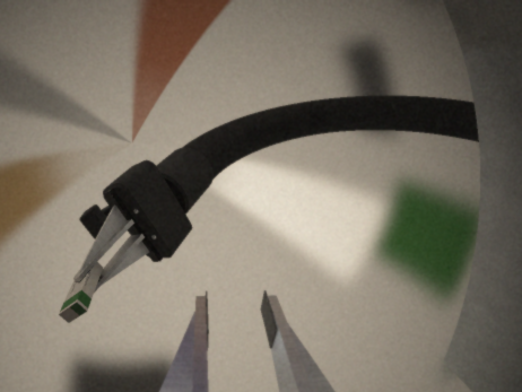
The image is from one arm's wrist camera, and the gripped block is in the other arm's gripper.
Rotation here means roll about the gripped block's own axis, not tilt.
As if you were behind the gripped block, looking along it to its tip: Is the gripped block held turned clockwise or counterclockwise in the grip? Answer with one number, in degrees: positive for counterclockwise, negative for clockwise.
-5
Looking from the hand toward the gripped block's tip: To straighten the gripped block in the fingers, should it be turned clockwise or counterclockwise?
counterclockwise
